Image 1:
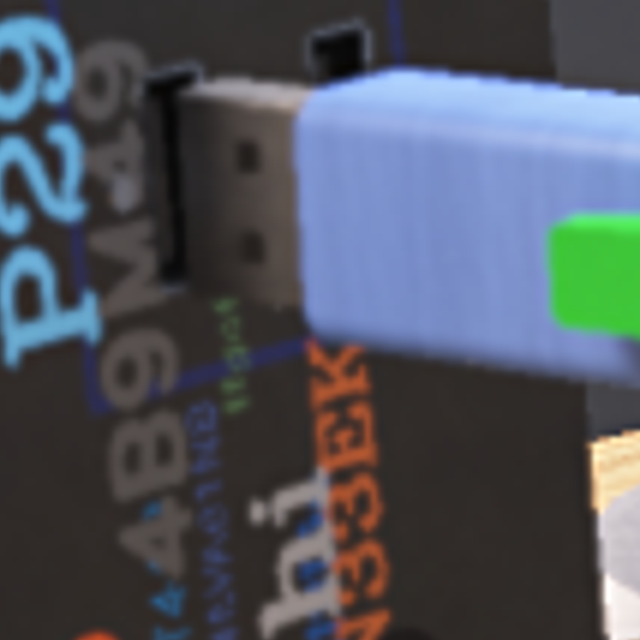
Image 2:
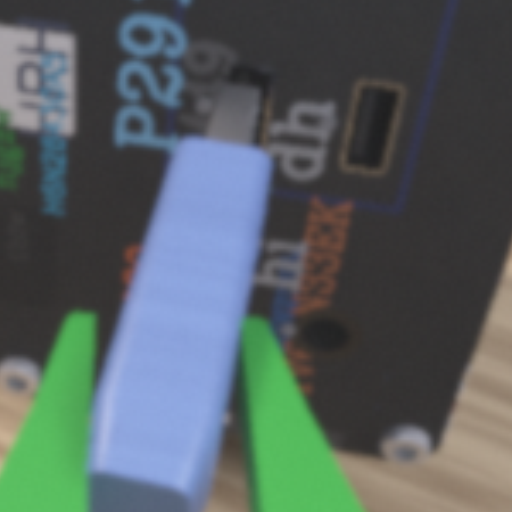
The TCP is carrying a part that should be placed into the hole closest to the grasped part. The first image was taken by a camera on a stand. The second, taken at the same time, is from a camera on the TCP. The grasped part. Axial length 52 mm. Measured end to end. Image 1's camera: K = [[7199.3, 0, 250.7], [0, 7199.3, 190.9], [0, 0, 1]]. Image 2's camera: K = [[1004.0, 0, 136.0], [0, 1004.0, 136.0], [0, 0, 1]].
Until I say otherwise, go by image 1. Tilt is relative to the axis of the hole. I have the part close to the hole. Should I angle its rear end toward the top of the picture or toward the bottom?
Top

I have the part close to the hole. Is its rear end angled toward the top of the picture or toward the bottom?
Bottom

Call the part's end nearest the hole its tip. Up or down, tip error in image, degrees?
Up 4°

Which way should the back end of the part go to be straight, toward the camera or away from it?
Away from the camera, by 2°.

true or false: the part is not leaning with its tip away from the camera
false

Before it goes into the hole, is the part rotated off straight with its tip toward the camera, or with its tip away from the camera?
It's rotated with its tip away from the camera.

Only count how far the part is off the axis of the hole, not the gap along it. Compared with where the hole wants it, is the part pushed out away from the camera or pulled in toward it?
Pulled in
